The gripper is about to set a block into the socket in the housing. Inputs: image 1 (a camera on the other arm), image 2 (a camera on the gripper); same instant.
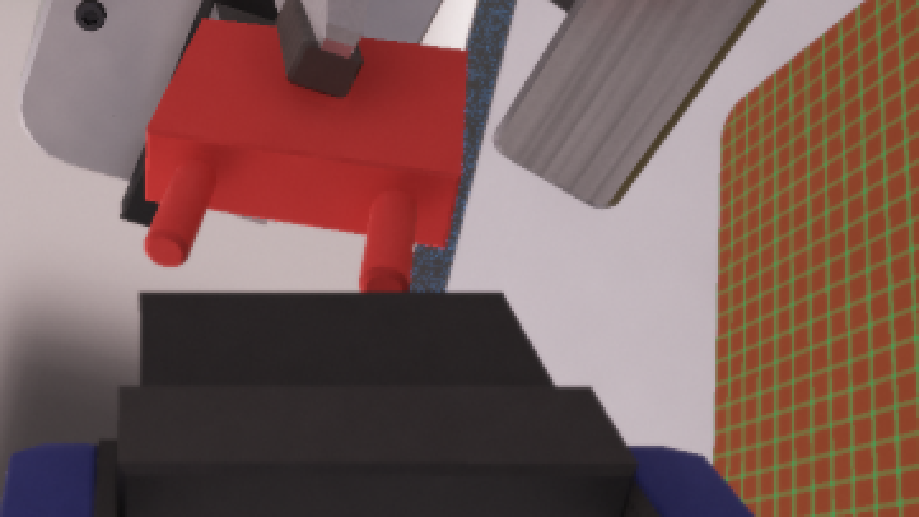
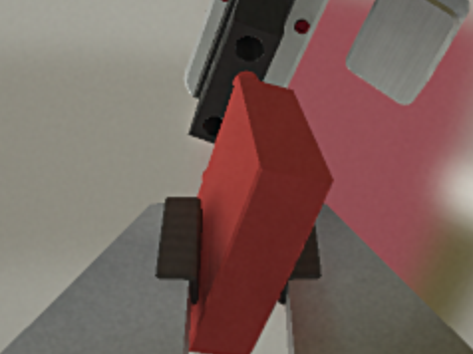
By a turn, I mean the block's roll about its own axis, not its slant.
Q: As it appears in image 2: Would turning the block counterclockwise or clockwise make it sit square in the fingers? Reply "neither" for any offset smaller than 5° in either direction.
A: counterclockwise
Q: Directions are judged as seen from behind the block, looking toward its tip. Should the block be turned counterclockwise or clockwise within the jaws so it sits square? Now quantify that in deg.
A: counterclockwise, 17.7°
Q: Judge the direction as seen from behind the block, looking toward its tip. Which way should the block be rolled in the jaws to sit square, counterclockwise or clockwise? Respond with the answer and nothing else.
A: counterclockwise
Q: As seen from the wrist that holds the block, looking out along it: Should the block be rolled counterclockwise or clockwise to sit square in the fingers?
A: counterclockwise
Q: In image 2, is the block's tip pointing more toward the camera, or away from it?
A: away
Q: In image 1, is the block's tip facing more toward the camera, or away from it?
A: toward
